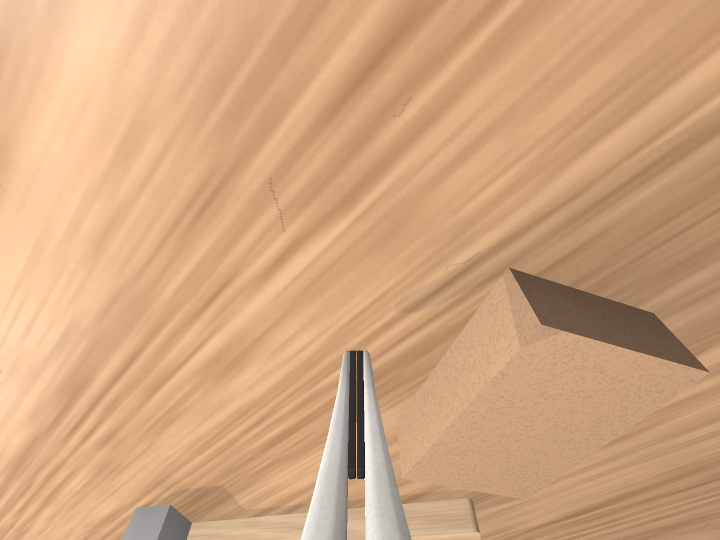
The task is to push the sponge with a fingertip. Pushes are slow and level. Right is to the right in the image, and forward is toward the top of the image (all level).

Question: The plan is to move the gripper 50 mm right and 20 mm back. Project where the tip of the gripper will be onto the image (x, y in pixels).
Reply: [477, 386]

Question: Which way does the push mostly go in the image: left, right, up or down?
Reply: right

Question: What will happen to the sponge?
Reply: It slides along with almost no turn.
